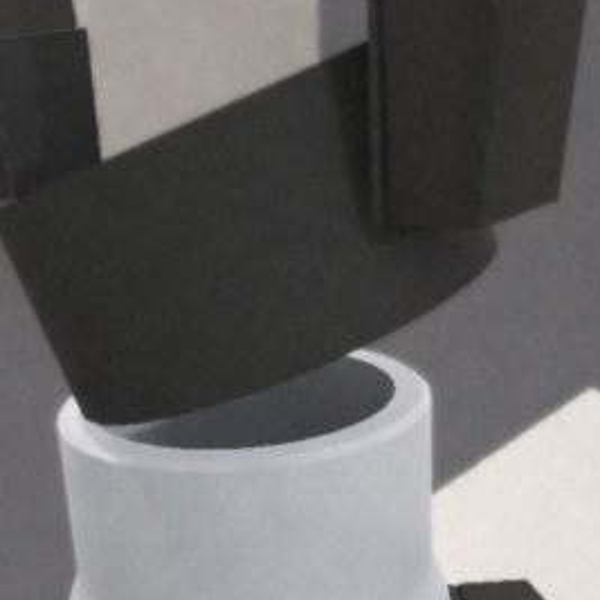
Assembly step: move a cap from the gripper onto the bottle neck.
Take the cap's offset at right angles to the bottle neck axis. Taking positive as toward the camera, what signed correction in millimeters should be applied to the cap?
-2.4 mm

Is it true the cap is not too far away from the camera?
Yes

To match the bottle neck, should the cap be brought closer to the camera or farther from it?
Farther

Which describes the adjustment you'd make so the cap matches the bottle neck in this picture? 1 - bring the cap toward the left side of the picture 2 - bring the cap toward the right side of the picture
1

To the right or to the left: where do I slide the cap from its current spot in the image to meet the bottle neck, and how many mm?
To the left, 4.6 mm

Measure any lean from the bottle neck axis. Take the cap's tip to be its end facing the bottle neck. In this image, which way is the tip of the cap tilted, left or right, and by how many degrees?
Right, 18 degrees

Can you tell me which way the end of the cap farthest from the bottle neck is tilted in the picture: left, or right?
Left

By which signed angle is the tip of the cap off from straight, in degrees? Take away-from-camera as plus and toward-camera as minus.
-4°

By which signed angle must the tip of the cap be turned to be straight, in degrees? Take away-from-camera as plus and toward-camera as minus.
+4°

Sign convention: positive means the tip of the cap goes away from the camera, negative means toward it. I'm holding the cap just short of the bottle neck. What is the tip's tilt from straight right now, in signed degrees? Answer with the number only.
-4
